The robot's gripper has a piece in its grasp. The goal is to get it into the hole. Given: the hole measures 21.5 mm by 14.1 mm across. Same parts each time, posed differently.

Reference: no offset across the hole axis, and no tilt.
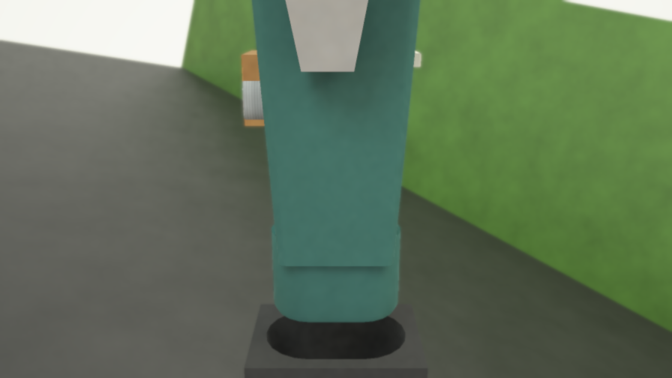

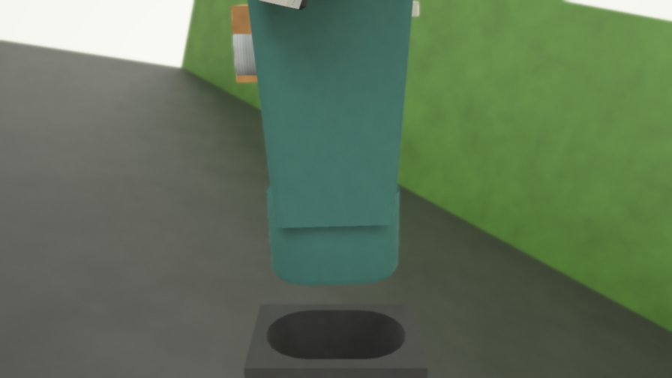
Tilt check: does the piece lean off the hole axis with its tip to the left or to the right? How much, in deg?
1° right
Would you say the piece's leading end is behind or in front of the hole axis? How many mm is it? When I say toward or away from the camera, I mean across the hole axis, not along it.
0 mm

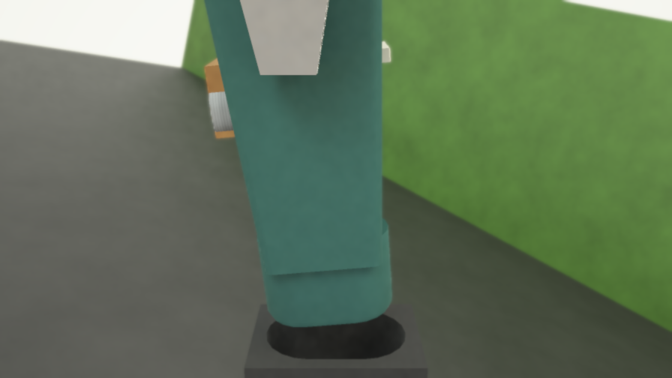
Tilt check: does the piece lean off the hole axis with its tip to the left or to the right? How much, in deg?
5° right
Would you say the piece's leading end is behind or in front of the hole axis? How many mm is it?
1 mm in front

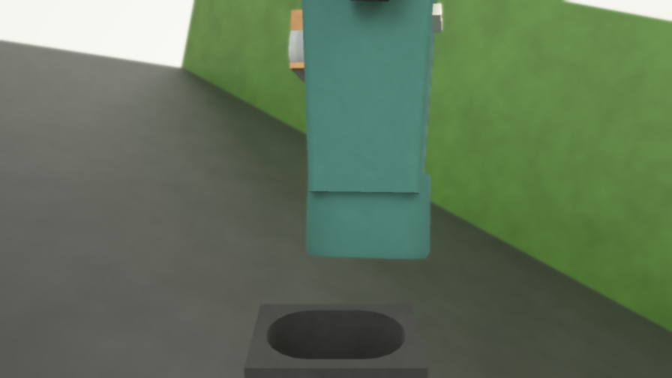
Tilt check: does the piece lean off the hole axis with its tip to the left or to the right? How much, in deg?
1° left
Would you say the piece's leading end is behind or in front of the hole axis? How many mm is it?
2 mm behind

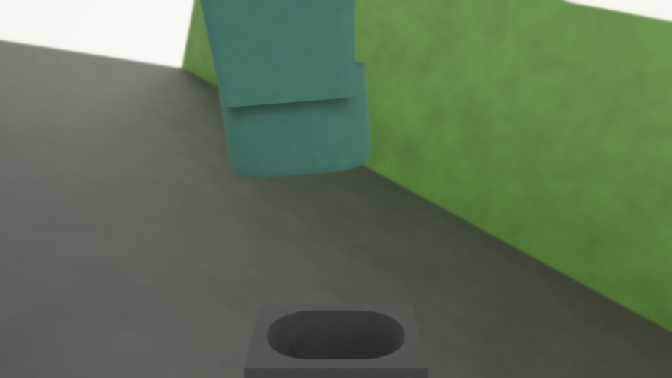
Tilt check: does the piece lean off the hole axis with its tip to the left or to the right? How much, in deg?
5° right
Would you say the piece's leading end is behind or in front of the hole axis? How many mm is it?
4 mm in front
